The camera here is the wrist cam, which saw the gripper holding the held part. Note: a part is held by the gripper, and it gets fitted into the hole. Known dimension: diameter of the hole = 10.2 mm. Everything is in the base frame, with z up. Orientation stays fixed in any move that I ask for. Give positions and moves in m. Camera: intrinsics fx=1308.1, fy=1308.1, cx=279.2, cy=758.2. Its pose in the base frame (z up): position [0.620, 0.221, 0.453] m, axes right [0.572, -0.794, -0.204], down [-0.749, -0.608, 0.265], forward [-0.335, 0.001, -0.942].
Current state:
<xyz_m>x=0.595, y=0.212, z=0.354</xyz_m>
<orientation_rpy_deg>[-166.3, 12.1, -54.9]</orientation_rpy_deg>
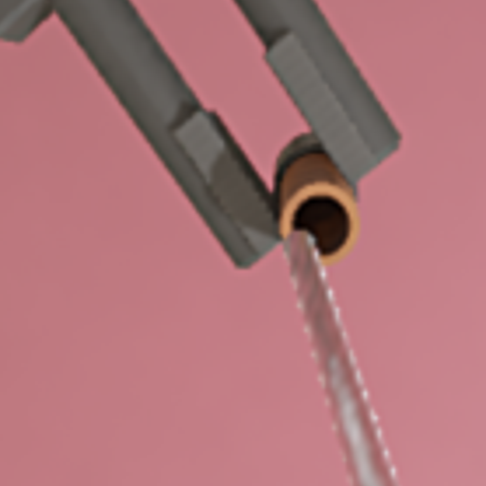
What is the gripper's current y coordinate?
0.212 m

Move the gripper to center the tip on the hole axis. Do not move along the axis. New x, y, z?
x=0.598, y=0.209, z=0.353
